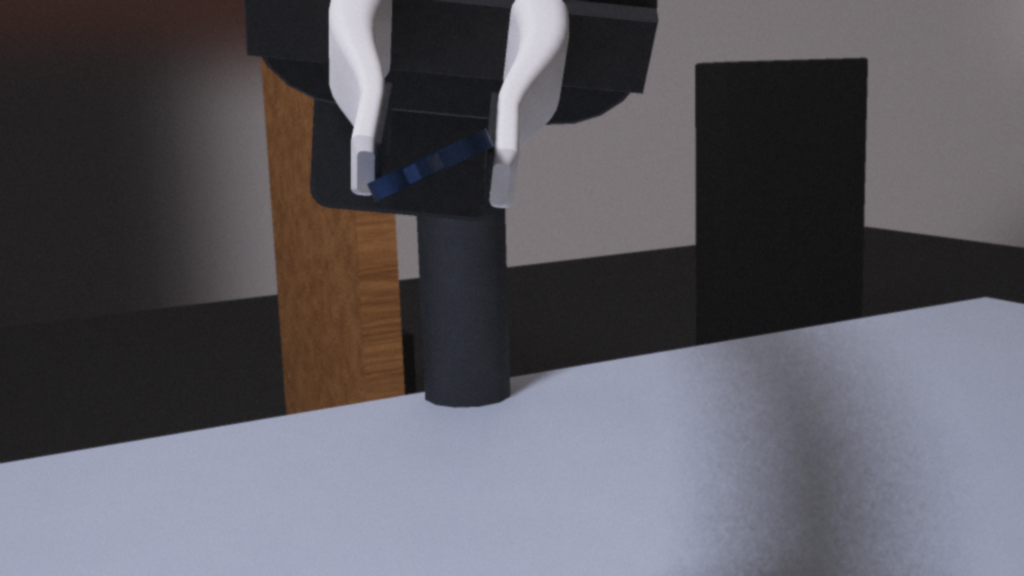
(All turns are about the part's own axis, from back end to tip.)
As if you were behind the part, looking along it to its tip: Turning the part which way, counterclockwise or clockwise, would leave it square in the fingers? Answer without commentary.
Counterclockwise
